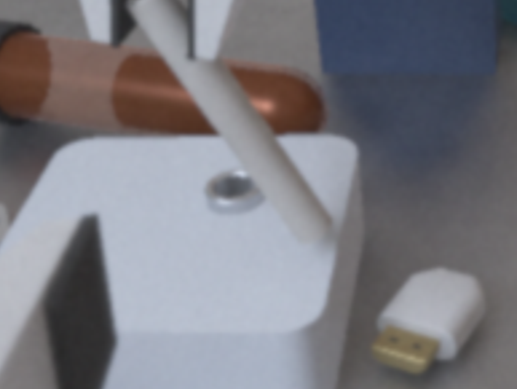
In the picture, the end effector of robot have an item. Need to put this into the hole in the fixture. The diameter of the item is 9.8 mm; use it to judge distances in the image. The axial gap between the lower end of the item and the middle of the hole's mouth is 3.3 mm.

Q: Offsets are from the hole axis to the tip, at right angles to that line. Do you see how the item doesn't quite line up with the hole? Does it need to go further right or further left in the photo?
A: It needs to go further left.
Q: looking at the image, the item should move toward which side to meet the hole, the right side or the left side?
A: the left side
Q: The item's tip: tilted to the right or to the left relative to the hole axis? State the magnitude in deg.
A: Right, 24°
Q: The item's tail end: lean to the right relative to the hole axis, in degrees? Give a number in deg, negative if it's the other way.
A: -24
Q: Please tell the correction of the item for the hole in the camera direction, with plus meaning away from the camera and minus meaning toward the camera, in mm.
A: +29.3 mm
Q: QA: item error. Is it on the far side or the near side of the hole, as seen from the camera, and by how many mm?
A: Near side, 29.3 mm
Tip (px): (314, 228)
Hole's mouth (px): (233, 184)
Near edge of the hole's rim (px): (234, 196)
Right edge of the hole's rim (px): (254, 181)
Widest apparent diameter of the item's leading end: 42 px
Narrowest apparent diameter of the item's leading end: 22 px
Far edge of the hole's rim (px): (232, 173)
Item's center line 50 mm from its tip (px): (200, 69)
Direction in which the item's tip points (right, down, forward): [0.47, 0.73, 0.50]
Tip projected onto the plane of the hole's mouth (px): (315, 240)
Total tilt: 24°
